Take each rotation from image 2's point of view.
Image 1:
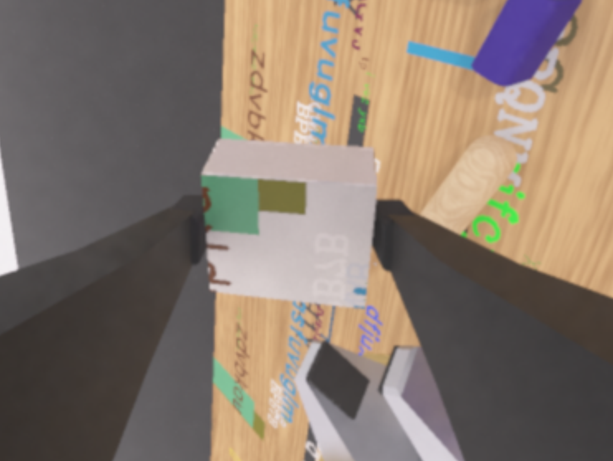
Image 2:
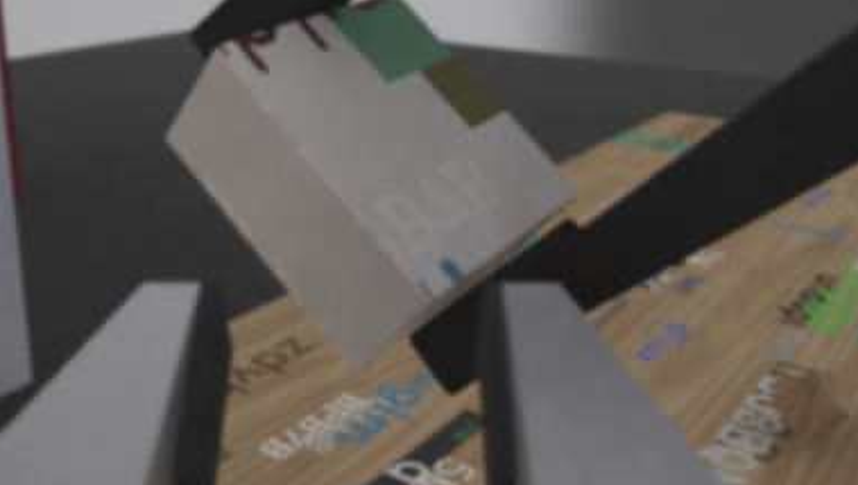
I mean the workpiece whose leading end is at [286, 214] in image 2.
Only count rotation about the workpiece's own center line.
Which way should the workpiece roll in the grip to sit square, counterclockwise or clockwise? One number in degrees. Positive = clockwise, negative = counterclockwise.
6
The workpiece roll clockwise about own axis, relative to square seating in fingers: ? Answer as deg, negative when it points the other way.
-6
